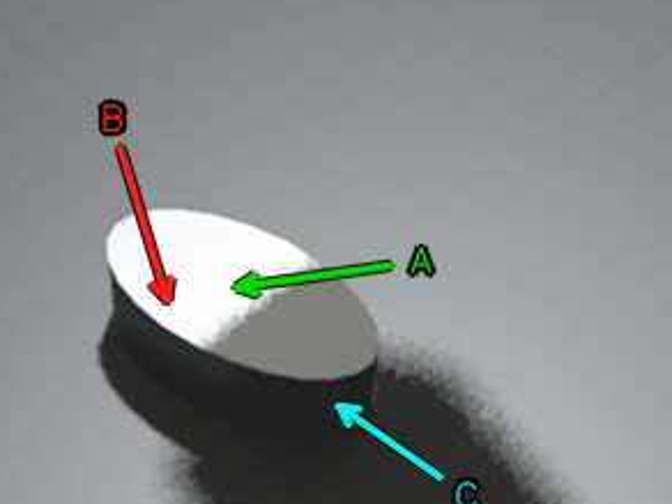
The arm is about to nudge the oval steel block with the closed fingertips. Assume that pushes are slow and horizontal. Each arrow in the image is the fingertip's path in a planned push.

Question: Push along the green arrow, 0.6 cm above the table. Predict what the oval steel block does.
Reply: It slides, and turns counterclockwise by about 20° (seen from above).
